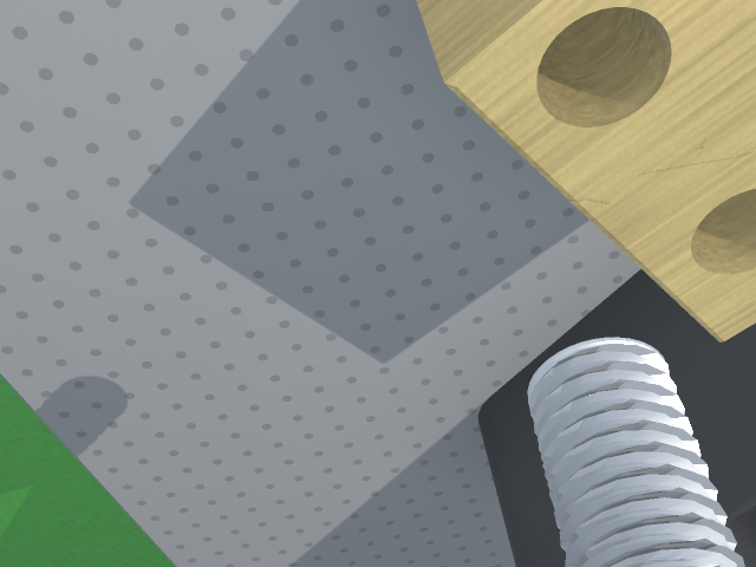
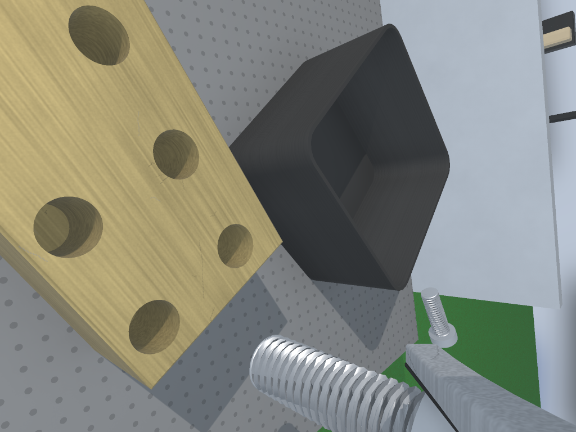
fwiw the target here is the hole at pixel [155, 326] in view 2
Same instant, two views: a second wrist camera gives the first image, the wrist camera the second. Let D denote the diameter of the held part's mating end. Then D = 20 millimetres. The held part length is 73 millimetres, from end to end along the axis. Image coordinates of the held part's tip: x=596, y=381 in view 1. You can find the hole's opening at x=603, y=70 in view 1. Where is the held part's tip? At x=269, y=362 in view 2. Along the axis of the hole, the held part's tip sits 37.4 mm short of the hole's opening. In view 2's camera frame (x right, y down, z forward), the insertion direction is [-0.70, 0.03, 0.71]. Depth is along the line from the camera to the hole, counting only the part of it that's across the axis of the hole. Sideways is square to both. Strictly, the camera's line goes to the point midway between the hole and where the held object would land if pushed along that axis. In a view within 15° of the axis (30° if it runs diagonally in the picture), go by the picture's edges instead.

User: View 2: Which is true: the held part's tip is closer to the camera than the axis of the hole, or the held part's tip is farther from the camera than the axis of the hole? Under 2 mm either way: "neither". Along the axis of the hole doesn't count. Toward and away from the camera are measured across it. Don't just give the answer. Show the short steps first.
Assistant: View 2: leading end at x=269, y=362, hole at x=155, y=326
View 1: leading end at x=596, y=381, hole at x=603, y=70
Let g be the gap along the axis, d the offset away from view 2's camera, and s the offset downward in view 2
s ≈ -2.9 mm
In view 2 it looks 41.2 mm out along the axis: 0.47 g + 0.88 d + 0.02 s = 41.2
In view 1 it looks -20.9 mm across the axis (right is positive): -0.84 d - 0.54 s = -20.9
Solving: g = 37.7 mm, d = 26.7 mm
So: Farther
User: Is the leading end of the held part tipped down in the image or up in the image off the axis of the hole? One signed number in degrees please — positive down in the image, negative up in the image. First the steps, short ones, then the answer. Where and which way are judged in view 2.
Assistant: Leading end at x=269, y=362
50 mm back along its center line: x=398, y=422
If it were straight, that would be at x=398, y=410
The difference has a component of 11.1 px down in the image
At about 4.22 px/mm, that's 11.1 / 4.22 = 2.6 mm
Its rear end leans asin(2.6 / 50) = 3° that way, so its leading end points up in the image
So: -3
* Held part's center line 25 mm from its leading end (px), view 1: x=645, y=544
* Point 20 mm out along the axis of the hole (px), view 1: x=649, y=150
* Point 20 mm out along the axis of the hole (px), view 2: x=181, y=337
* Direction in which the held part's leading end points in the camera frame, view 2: [-0.70, -0.03, 0.71]
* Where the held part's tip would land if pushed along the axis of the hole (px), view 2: x=211, y=340
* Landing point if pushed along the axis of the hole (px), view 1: x=529, y=208
